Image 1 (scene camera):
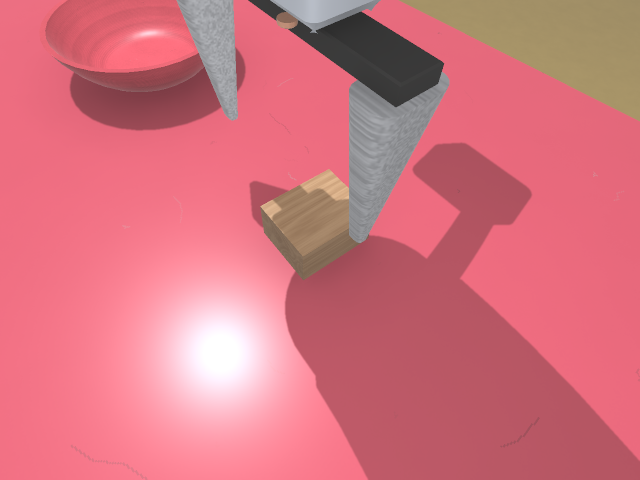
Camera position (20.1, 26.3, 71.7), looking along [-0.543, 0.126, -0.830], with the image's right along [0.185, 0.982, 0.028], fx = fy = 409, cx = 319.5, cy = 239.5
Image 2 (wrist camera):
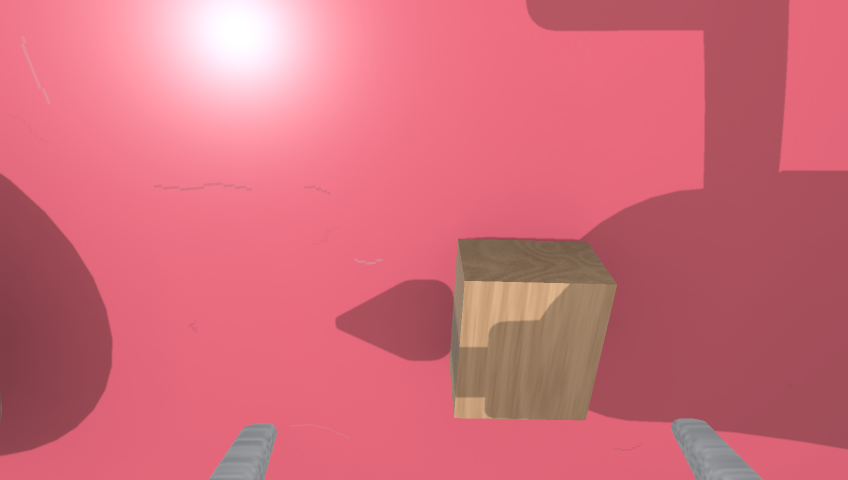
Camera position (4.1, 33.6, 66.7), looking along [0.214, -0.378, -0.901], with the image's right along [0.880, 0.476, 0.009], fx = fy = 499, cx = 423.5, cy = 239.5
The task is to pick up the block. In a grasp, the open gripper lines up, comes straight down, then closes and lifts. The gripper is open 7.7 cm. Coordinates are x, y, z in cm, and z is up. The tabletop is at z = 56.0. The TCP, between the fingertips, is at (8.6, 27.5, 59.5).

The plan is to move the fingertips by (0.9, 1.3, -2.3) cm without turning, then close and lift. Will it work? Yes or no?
Yes

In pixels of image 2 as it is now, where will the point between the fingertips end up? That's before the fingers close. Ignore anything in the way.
(526, 329)
